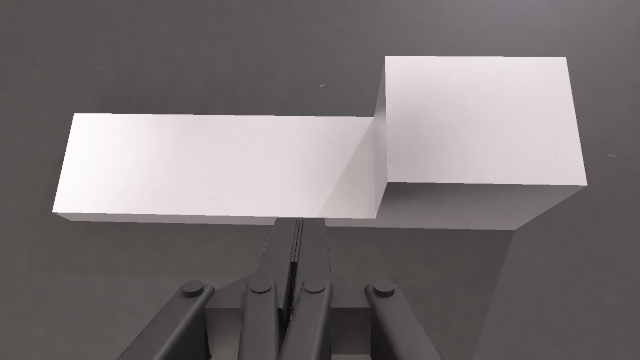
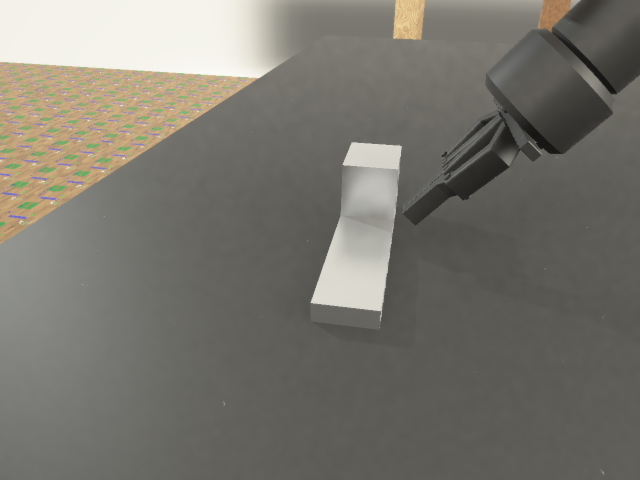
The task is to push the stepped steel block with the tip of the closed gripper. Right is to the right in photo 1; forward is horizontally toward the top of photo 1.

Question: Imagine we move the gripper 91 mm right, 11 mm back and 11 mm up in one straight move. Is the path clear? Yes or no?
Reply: Yes

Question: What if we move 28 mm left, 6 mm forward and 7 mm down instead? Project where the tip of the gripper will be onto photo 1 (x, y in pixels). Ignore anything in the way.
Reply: [217, 224]
